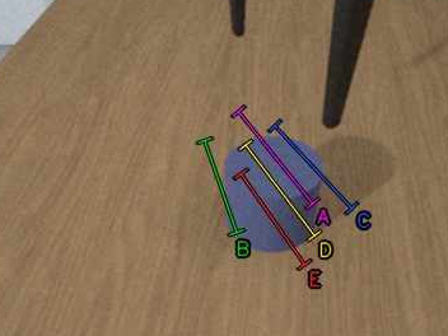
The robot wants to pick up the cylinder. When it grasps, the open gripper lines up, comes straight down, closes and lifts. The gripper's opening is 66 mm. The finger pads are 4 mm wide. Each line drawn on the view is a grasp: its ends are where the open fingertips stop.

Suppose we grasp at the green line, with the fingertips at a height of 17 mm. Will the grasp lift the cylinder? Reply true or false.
false
